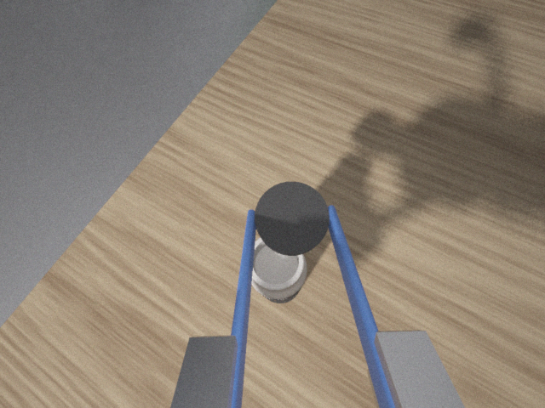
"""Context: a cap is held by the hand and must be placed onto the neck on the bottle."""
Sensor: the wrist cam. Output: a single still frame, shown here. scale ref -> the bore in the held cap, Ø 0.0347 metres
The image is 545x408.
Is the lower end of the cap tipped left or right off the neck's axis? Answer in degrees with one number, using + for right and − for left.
0
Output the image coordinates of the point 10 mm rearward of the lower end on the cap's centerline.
(291, 217)
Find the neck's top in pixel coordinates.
(275, 260)
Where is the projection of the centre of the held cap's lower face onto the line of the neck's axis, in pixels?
(274, 255)
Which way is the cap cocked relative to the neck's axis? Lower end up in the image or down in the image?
up
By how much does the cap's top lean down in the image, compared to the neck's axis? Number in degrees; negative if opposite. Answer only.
7
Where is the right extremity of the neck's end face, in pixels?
(302, 259)
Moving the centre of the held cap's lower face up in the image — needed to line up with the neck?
no
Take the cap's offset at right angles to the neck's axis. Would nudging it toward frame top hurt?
Yes
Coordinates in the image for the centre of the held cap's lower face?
(291, 220)
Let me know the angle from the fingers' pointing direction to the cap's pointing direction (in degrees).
46
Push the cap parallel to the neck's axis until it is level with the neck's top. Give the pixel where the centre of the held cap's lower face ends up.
(290, 228)
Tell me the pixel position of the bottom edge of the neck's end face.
(275, 288)
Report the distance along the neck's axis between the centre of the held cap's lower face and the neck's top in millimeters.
Unclear from nearly end-on: probably 12 to 30 mm. A side view would settle it.
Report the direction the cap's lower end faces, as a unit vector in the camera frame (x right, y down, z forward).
[0.06, 0.25, 0.97]
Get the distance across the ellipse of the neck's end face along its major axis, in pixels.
55
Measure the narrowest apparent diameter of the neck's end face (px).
55
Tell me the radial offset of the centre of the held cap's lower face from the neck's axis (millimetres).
21.6
